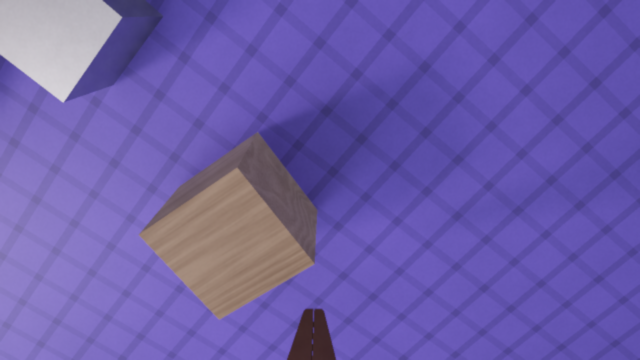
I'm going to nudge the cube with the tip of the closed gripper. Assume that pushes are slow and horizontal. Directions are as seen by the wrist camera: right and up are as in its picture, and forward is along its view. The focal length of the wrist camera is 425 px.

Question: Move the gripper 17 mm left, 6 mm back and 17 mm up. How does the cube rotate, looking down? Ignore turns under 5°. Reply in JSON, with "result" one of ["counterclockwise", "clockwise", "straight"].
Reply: {"result": "straight"}
